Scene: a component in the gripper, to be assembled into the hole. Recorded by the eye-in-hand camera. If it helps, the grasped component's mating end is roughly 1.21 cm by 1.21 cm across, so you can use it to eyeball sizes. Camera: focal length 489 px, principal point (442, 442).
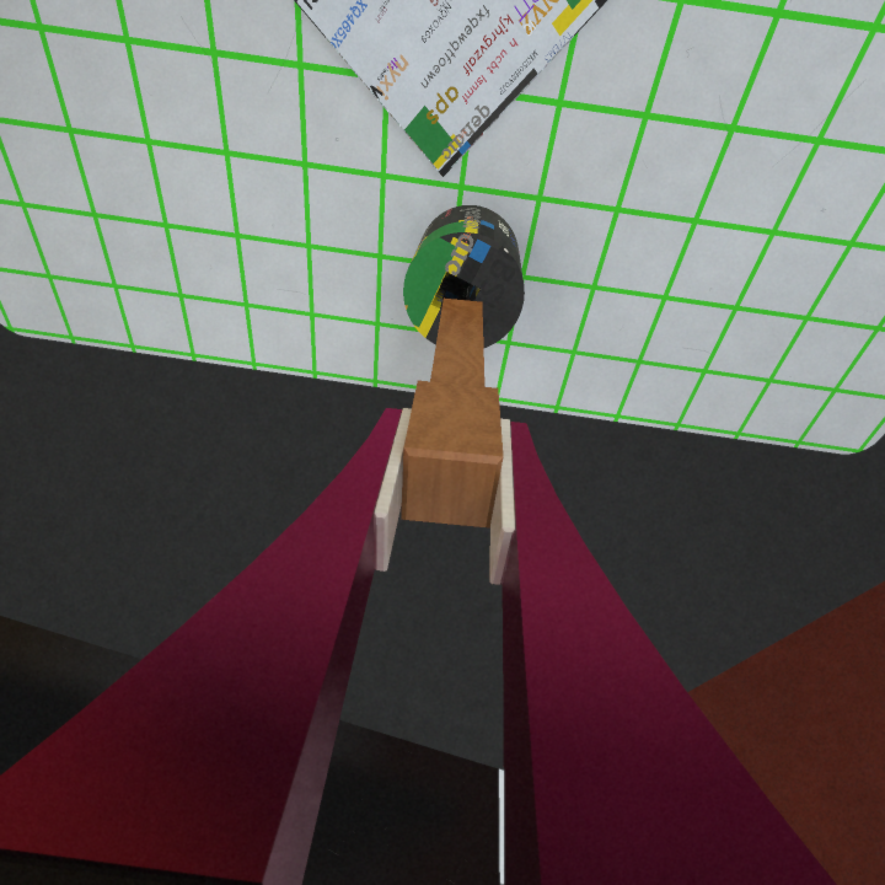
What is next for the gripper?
Twist the component 21° clockwise, as seen from its tail end. Shift the component 2.9 mm to the left and 2.1 mm toward the viewer. Then guide it straight in.
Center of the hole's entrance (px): (455, 297)
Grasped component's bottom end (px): (460, 318)
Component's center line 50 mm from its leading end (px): (455, 396)
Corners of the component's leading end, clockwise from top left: (443, 298), (482, 301), (477, 338), (440, 334)
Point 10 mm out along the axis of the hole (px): (453, 308)
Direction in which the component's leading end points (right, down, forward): [0.06, -0.57, 0.82]
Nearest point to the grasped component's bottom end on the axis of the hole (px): (452, 310)
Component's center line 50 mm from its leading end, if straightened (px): (449, 400)
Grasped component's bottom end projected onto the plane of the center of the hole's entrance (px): (462, 304)
